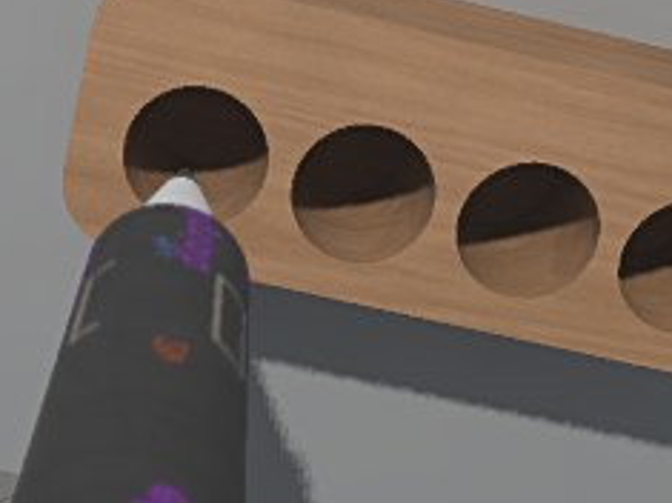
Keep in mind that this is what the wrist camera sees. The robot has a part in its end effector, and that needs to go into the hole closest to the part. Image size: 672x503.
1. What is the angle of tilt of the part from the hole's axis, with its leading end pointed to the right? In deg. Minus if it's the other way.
0
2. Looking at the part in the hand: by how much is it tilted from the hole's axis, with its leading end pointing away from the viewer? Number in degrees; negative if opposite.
0
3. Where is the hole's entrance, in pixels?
[195, 157]
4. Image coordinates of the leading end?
[185, 174]
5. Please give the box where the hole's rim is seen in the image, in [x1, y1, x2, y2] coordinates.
[122, 85, 268, 226]
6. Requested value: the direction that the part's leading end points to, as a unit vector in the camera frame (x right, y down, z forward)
[0.01, -0.37, 0.93]
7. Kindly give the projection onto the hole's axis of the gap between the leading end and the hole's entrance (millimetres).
8.6
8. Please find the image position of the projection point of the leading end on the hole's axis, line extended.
[193, 174]
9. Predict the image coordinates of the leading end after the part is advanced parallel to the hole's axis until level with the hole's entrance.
[187, 157]
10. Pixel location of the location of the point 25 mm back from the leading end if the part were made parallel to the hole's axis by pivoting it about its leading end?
[175, 233]
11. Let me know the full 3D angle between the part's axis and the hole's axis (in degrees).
0
